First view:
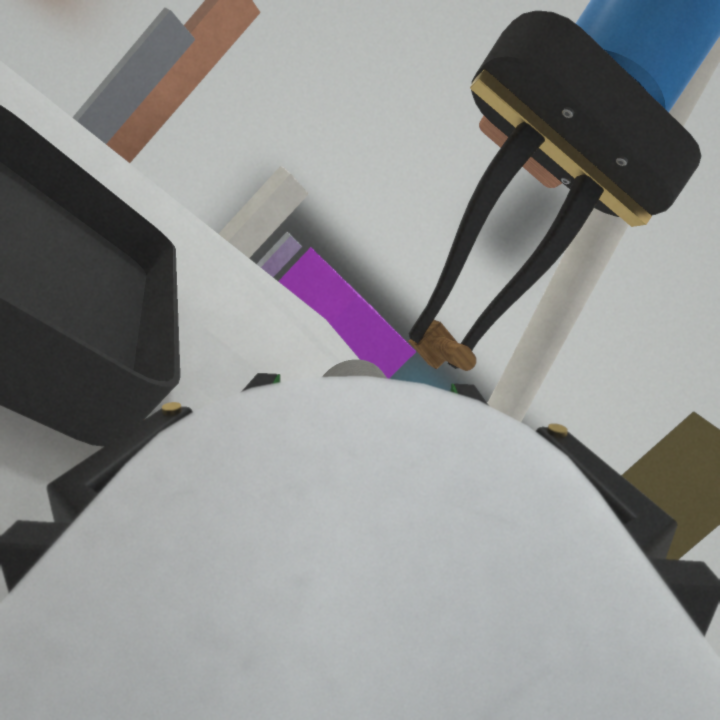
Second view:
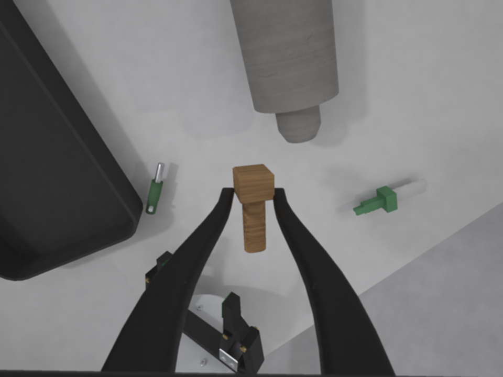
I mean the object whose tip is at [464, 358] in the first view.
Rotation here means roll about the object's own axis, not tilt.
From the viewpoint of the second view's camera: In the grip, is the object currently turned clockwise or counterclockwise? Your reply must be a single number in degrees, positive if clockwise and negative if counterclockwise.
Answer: -15
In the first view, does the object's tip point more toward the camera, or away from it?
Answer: toward
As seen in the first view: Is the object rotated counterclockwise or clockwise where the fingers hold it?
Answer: clockwise
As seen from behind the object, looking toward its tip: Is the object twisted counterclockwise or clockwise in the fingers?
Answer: counterclockwise
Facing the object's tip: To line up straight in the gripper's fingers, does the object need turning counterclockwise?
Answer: yes
